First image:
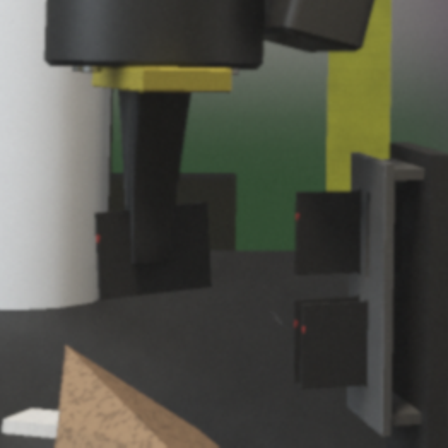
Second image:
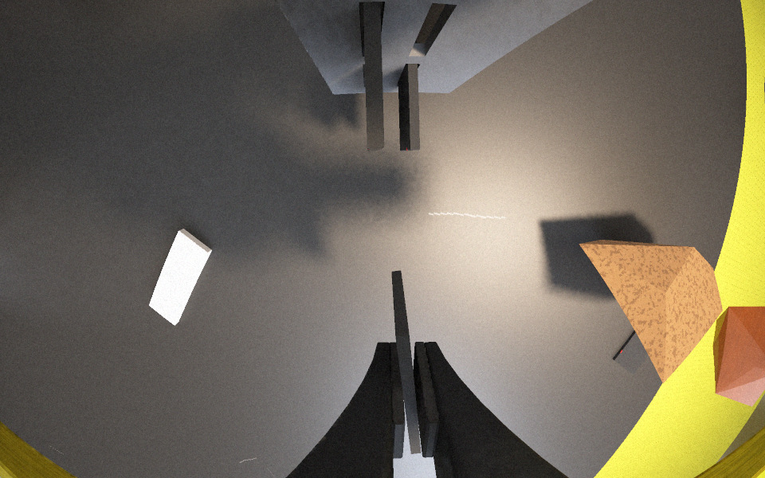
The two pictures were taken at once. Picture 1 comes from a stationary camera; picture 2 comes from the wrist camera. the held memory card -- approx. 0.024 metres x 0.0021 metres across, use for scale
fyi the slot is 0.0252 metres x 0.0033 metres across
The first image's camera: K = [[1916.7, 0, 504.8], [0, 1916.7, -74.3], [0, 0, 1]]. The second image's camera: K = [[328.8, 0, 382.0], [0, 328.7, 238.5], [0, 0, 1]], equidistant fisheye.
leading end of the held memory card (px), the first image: [208, 244]
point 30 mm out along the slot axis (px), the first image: [266, 238]
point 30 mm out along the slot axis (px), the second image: [432, 214]
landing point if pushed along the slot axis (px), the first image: [362, 239]
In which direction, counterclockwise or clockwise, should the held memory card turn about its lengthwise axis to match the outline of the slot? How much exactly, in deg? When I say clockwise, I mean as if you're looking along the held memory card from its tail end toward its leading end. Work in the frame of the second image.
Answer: clockwise, 3°
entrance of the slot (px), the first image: [367, 235]
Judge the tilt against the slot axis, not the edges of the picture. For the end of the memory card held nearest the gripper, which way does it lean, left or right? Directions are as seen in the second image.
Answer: right
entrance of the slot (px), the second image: [428, 35]
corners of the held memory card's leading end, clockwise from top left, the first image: [205, 201], [207, 202], [211, 287], [209, 286]
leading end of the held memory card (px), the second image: [398, 297]
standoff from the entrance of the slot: 45.3 mm
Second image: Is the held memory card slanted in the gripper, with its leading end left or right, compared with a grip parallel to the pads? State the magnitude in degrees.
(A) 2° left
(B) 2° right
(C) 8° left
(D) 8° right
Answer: C
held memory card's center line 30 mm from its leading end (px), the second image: [411, 408]
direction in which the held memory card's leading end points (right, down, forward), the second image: [-0.12, -0.94, -0.31]
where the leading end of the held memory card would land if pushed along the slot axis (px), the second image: [392, 38]
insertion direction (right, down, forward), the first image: [0.94, 0.02, 0.33]
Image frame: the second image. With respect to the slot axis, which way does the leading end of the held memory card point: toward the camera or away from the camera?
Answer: toward
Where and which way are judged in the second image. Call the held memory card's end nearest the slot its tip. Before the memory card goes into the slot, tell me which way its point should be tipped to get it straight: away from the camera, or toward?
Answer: Away
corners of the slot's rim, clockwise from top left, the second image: [432, 3], [457, 4], [425, 56], [408, 56]
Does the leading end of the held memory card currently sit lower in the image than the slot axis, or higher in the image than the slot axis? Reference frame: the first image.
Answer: lower
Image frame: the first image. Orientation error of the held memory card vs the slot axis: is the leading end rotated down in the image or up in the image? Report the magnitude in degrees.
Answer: up, 4°
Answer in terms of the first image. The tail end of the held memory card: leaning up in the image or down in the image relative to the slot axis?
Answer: down
